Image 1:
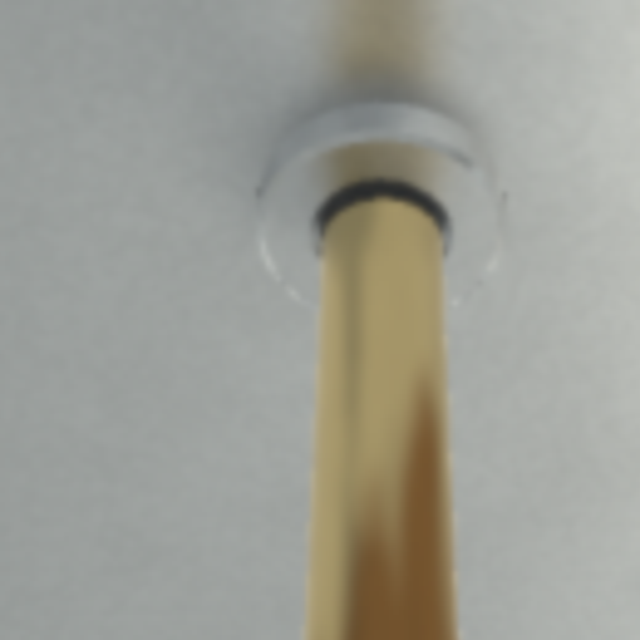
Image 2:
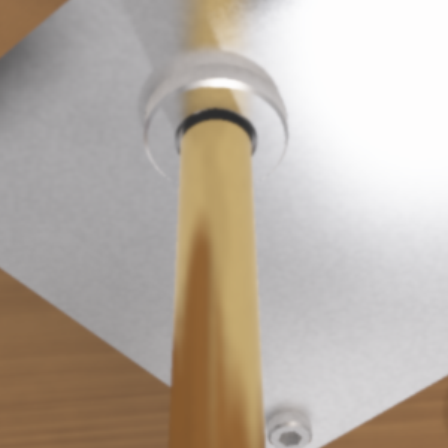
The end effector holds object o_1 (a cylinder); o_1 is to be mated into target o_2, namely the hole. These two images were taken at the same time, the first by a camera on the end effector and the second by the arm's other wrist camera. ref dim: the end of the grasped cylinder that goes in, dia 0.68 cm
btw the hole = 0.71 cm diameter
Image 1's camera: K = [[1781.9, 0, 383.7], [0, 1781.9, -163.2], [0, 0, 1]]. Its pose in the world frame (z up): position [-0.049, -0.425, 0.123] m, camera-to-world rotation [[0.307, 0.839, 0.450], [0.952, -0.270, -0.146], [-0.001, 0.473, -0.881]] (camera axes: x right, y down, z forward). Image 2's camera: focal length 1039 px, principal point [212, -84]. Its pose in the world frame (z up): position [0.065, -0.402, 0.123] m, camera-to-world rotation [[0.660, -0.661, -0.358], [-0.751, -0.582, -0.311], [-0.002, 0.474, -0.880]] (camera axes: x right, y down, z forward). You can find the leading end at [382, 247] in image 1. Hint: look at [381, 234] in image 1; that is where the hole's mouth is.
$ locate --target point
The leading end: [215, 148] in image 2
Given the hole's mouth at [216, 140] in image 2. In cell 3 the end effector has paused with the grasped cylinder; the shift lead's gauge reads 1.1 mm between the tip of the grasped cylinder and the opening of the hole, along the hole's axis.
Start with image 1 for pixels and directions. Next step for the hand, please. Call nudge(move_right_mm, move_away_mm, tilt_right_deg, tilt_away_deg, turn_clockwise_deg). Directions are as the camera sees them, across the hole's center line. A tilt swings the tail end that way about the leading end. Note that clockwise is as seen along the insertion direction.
nudge(-0.1, 0.0, 0, 0, 0)
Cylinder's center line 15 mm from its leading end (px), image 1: [381, 456]
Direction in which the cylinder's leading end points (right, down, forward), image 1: [0.00, -0.47, 0.88]
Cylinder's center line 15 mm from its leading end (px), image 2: [216, 269]
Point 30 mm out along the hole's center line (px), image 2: [216, 421]
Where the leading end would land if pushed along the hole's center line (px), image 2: [215, 140]
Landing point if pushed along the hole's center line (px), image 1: [382, 234]
